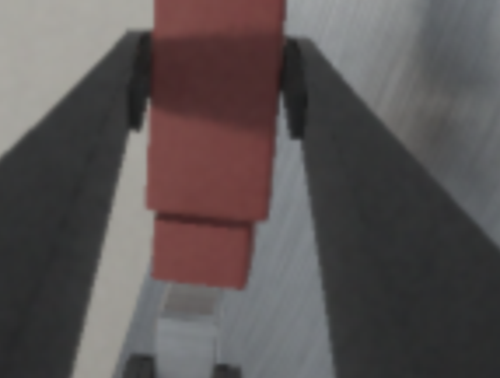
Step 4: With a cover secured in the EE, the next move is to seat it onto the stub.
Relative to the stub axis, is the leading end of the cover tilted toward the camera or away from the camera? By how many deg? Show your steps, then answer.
If it were straight, the cover would be seen about 57° from end-on
It's seen about 63° from end-on
Its rear end leans 63 - 57 = 6° away from the camera, so its leading end points toward the camera
Final answer: toward, 6°
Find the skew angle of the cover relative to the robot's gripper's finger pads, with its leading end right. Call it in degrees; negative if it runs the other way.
0
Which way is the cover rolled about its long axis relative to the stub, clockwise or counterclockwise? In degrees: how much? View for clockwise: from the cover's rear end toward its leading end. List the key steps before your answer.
Across its leading end, its midline runs from (159, 259) to (250, 270)
Matched to the stub, that would run from (158, 259) to (250, 269)
So it's rolled about 1° clockwise
Final answer: clockwise, 1°
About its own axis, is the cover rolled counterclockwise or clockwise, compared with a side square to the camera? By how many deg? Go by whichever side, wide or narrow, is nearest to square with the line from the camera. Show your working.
Across its leading end, its midline runs from (159, 259) to (250, 270)
Square to the camera, that would run from (158, 261) to (250, 267)
So it's rolled about 7° clockwise
Final answer: clockwise, 7°
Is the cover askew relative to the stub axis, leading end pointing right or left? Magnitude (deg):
0°
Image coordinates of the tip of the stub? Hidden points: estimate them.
(191, 298)
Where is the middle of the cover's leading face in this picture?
(204, 265)
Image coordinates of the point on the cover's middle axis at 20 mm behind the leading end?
(211, 160)
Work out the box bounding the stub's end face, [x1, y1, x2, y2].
[160, 281, 221, 317]
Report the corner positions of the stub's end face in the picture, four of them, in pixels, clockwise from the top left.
(170, 281), (221, 287), (214, 317), (160, 310)
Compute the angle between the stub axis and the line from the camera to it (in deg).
55°
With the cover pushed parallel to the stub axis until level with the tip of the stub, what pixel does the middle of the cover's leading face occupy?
(202, 301)
